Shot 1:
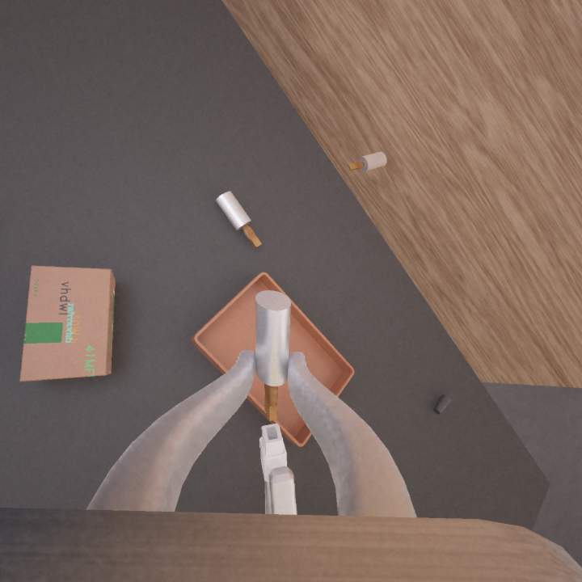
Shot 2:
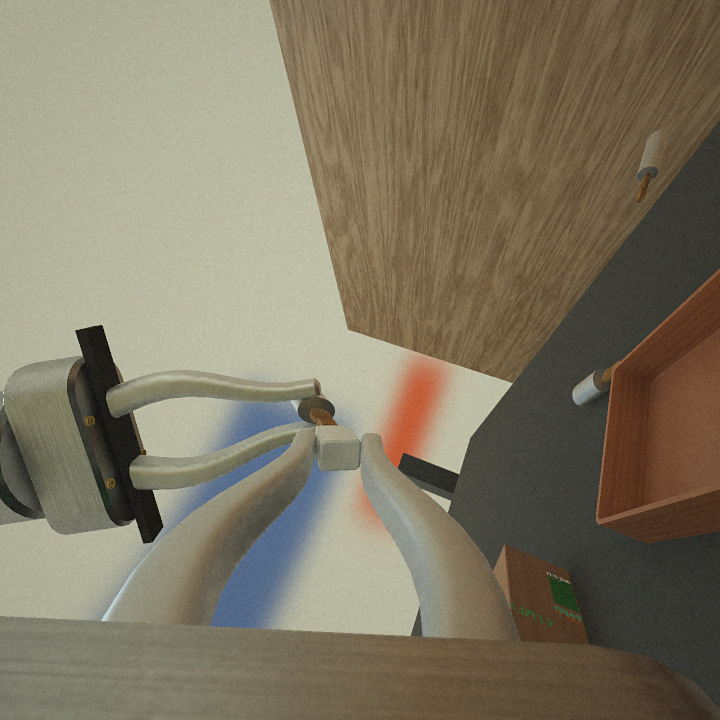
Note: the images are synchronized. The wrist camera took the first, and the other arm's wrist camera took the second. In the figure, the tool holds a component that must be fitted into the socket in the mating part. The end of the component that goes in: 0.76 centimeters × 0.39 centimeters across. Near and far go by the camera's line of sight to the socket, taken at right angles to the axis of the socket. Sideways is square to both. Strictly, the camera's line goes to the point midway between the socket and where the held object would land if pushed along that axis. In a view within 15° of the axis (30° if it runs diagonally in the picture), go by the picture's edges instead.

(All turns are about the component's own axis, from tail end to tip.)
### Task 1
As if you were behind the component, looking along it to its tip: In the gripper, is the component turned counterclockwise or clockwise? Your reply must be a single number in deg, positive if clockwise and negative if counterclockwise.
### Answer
-21

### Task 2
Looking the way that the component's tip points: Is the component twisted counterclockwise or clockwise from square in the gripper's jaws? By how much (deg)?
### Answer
counterclockwise, 21 deg

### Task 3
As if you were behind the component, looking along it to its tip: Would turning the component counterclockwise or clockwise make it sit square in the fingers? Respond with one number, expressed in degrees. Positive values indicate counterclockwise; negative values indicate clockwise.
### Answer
-21
